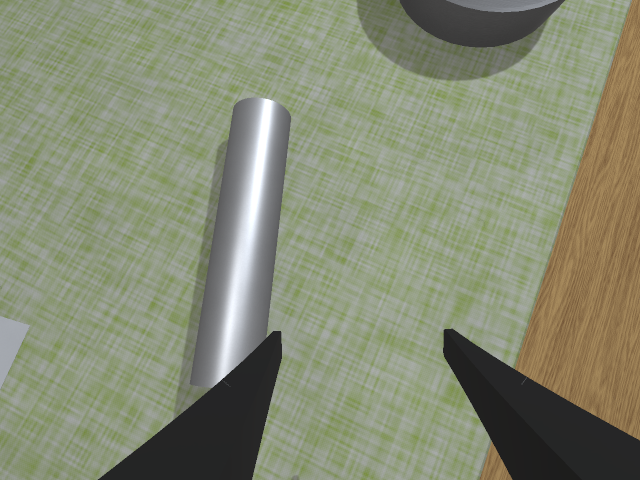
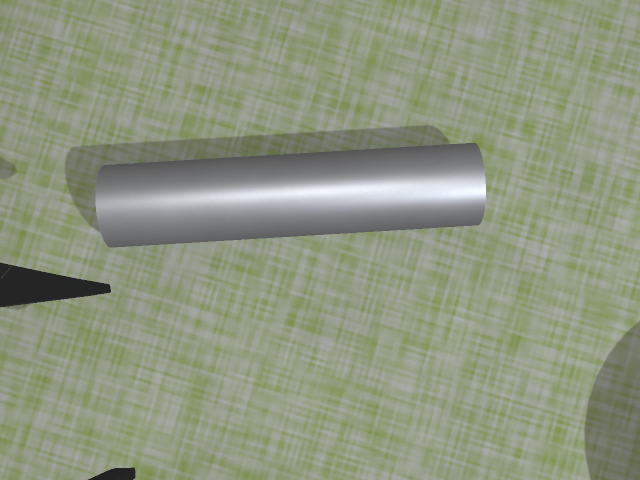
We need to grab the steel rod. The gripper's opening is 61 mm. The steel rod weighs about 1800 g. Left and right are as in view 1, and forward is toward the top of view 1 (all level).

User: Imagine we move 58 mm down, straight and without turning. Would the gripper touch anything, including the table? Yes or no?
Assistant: No
